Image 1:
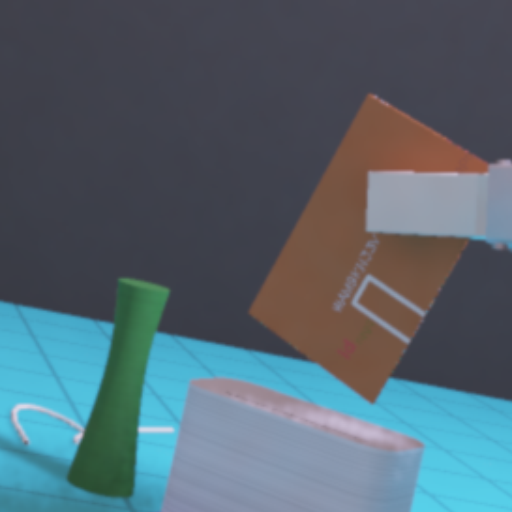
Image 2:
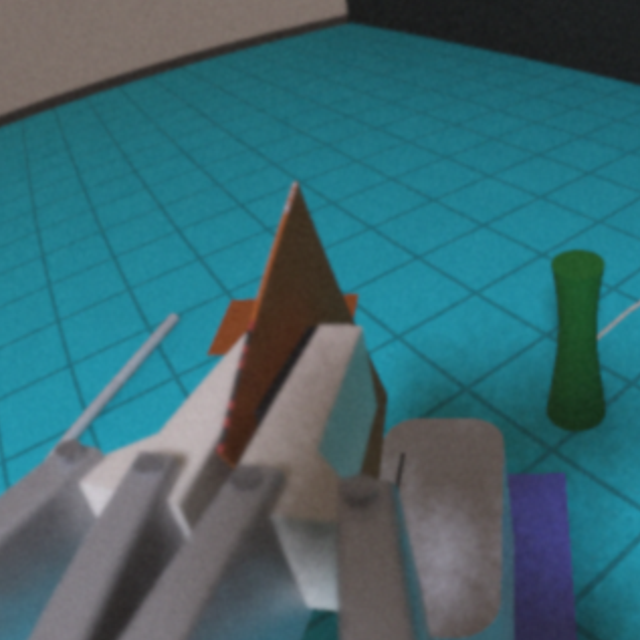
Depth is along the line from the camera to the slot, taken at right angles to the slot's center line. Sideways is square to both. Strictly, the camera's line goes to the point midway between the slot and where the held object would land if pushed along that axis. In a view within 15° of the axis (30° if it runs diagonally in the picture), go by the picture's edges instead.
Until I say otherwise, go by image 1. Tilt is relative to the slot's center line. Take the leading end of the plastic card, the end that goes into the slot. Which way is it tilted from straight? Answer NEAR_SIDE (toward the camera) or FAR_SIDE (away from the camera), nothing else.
FAR_SIDE
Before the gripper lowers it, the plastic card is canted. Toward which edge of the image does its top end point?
Right
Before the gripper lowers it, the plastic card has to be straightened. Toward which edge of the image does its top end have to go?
Left
